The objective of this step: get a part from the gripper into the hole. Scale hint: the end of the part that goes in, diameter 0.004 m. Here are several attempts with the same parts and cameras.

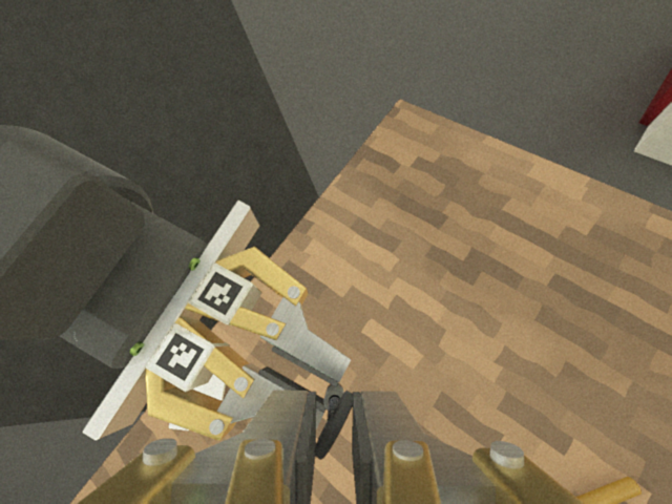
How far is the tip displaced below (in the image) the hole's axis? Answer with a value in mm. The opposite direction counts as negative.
0.0
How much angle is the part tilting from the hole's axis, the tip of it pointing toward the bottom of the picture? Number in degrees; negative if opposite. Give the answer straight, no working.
0
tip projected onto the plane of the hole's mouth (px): (334, 401)

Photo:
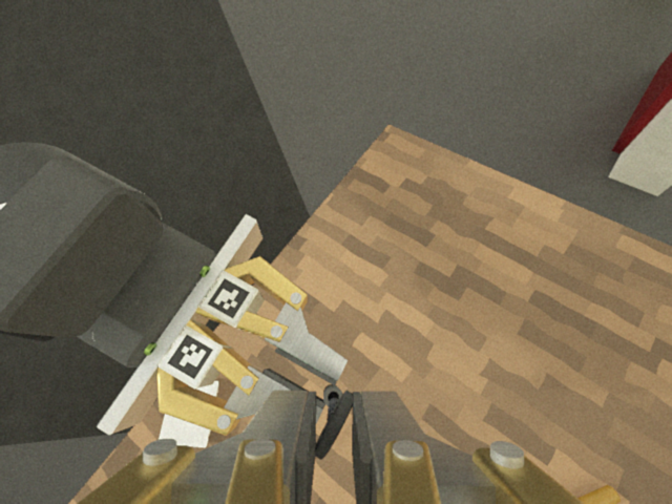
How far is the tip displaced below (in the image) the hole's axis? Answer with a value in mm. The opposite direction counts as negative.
1.1
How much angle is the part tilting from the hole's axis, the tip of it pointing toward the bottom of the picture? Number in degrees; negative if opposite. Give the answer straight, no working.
-3
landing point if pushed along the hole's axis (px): (333, 400)

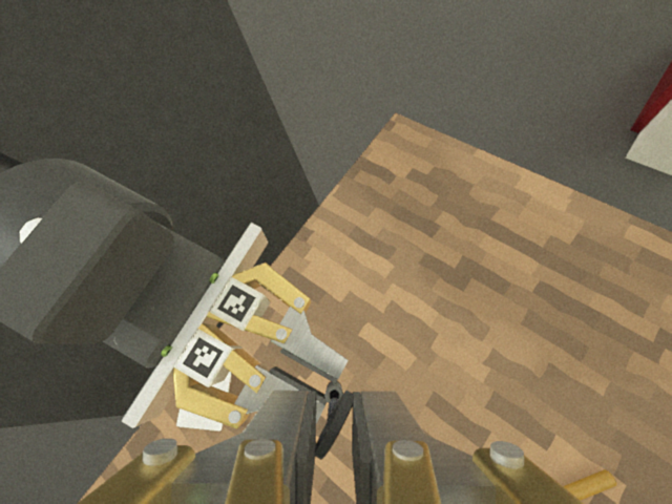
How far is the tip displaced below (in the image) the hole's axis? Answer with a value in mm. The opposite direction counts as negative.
-0.1
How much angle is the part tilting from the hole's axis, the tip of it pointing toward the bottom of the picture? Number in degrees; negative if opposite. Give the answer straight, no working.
0
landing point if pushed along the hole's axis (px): (334, 395)

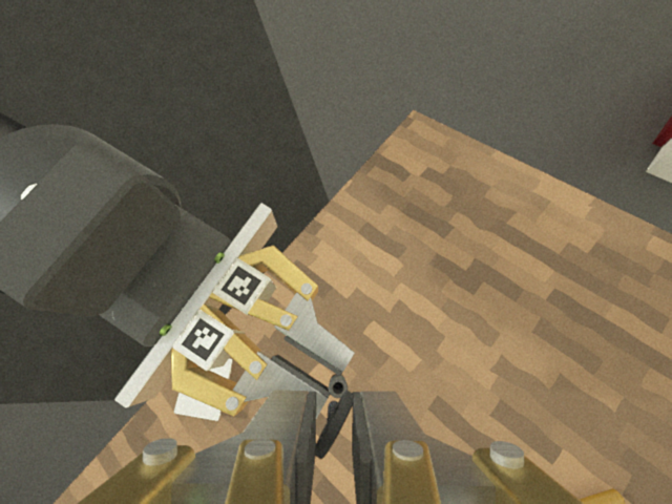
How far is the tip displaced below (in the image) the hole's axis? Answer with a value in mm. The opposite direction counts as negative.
4.1
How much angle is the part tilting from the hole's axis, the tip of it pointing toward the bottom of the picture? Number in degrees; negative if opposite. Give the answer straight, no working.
1
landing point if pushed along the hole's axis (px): (334, 399)

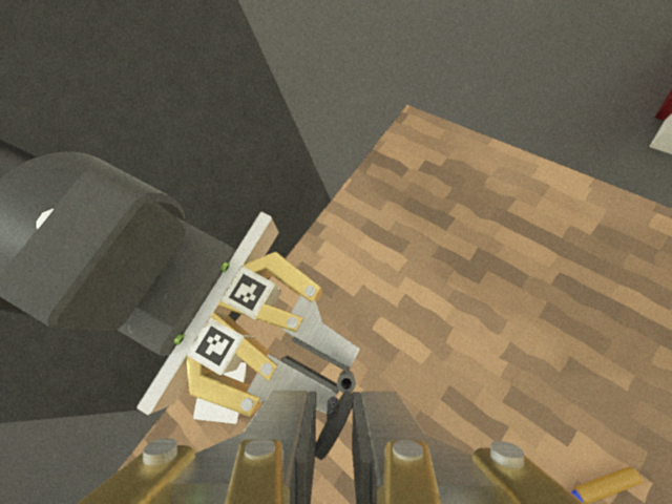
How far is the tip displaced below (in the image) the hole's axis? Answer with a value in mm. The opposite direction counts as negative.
3.7
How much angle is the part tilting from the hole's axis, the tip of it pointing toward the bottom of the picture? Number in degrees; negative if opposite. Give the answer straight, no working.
-1
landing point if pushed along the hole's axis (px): (335, 393)

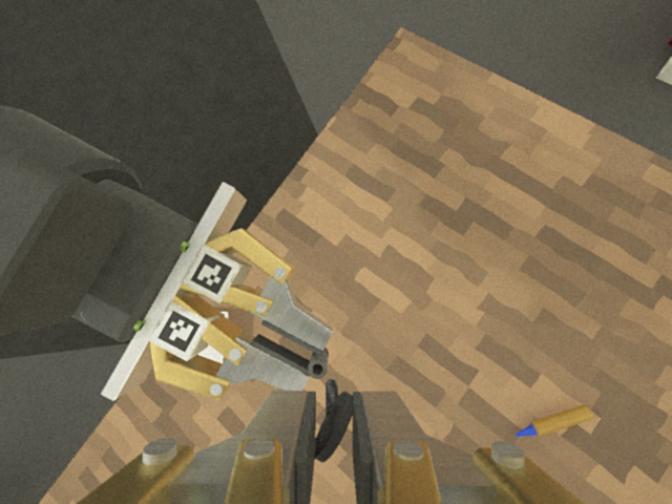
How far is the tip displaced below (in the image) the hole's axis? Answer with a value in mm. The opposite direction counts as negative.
0.0
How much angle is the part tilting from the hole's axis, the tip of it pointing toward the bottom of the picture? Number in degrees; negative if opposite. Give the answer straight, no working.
0
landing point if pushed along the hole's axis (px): (331, 369)
